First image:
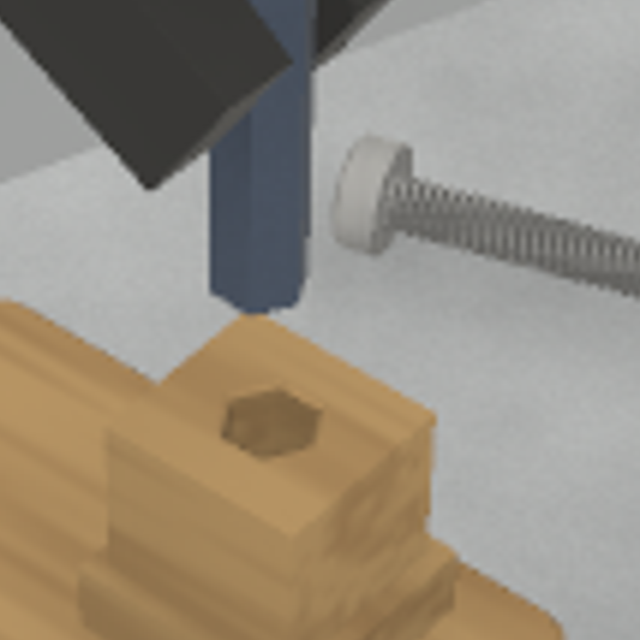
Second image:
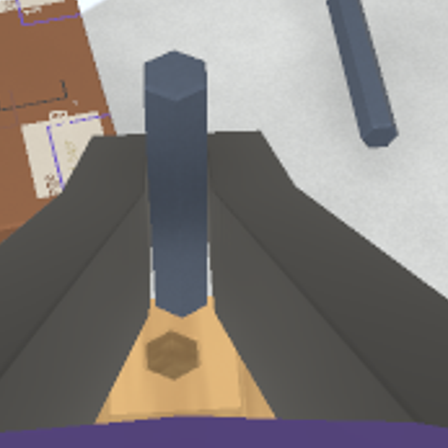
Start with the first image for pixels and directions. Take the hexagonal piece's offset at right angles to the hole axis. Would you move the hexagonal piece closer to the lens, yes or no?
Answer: No

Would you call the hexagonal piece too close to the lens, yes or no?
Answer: Yes

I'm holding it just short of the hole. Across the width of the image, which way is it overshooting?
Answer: To the left.

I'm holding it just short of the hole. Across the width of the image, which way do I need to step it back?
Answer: To the right.
